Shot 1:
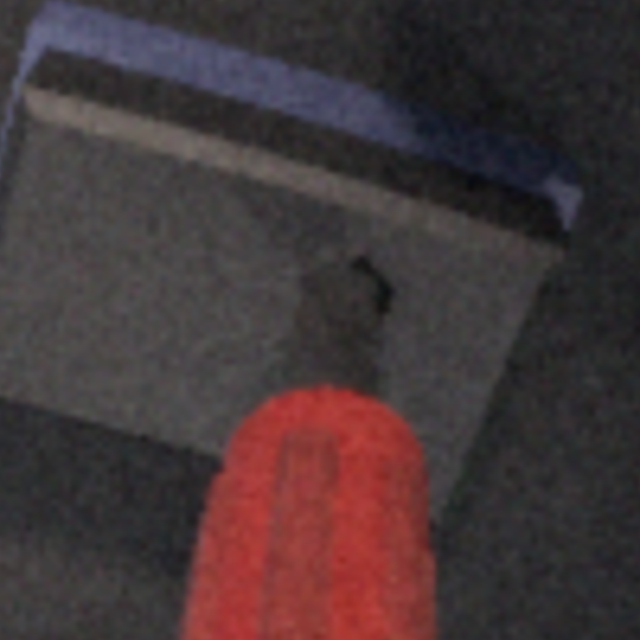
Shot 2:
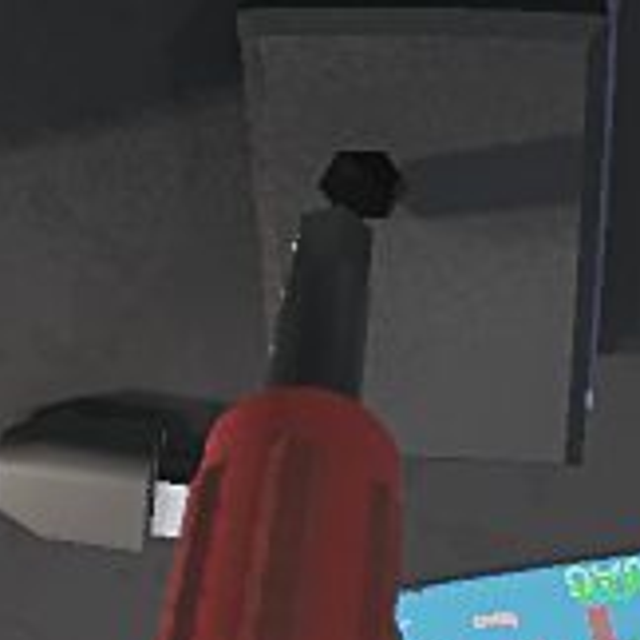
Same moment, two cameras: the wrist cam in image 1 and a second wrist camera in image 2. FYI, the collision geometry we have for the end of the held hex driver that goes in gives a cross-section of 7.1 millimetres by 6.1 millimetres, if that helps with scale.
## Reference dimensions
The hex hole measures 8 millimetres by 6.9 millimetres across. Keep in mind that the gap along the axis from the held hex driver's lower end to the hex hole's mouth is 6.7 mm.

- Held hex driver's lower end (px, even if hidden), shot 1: (338, 296)
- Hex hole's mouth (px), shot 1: (350, 296)
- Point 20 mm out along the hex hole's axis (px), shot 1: (345, 391)
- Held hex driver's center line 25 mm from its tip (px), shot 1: (328, 425)
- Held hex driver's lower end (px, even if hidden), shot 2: (333, 236)
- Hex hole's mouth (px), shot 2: (363, 185)
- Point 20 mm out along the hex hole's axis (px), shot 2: (350, 298)
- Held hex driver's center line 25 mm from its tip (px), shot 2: (312, 397)
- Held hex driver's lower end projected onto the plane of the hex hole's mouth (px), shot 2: (338, 201)
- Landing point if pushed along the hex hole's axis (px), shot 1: (340, 268)

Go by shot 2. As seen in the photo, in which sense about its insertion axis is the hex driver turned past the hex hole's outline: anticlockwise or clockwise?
anticlockwise

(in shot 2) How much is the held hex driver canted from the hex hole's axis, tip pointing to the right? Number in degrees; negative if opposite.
0

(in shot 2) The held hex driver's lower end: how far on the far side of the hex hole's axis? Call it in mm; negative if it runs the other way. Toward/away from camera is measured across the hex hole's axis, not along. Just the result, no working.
2

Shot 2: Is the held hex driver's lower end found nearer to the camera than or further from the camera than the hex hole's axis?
Further

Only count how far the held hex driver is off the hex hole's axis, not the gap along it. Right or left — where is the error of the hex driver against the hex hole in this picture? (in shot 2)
Left

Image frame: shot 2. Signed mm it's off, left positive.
2 mm
